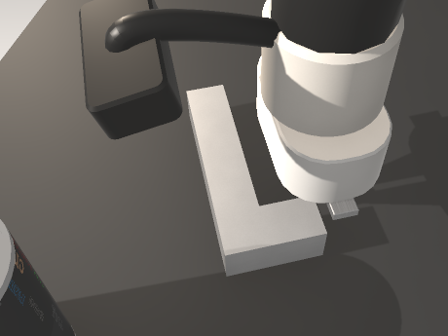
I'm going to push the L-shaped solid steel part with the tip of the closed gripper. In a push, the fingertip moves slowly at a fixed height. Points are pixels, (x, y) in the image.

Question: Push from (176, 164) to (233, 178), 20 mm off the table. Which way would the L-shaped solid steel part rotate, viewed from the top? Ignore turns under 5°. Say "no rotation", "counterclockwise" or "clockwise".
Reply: no rotation

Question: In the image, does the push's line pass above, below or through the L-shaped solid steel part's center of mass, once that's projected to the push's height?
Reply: Through it

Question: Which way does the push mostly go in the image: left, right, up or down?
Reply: right
